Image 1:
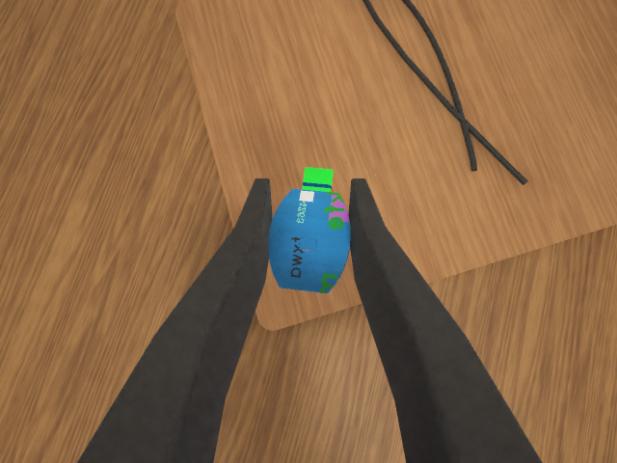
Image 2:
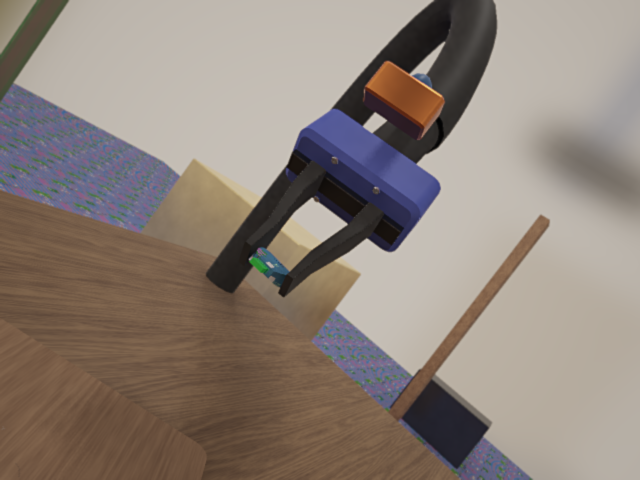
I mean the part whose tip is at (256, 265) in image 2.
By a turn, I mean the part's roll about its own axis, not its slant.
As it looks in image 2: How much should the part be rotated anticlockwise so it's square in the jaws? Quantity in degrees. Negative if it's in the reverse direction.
5
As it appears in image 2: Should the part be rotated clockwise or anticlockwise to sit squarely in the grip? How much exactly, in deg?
anticlockwise, 5°
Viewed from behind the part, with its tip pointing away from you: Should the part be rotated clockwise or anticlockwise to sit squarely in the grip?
clockwise
